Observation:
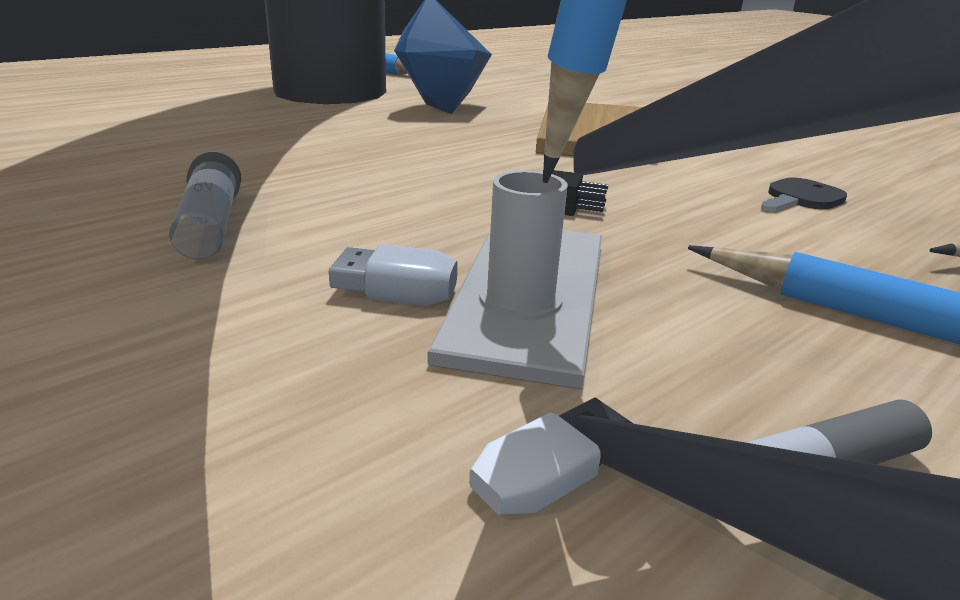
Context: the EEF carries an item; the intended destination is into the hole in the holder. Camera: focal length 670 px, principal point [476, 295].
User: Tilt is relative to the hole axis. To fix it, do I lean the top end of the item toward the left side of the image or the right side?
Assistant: Left side
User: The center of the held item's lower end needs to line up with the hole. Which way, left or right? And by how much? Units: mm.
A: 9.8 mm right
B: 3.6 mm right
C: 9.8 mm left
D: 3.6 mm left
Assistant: D
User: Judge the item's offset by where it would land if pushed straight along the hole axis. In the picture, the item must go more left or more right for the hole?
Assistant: More left
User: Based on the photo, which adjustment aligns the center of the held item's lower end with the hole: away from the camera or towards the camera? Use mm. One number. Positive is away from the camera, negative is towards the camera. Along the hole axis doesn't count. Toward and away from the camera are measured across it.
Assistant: -0.5
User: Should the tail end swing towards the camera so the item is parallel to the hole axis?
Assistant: No
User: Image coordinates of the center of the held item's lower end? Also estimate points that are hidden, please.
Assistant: [545, 181]
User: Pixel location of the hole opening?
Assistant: [530, 182]
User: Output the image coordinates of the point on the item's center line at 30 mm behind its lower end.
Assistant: [577, 59]
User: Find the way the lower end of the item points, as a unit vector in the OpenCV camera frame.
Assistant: [-0.17, 0.78, 0.60]
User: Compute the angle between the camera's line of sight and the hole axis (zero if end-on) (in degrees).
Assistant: 71 deg
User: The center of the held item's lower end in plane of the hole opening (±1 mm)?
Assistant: Yes
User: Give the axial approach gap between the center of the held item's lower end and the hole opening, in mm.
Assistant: 0.3 mm
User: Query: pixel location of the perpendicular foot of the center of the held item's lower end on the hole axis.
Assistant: [530, 181]
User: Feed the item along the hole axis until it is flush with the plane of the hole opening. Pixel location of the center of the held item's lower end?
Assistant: [545, 182]
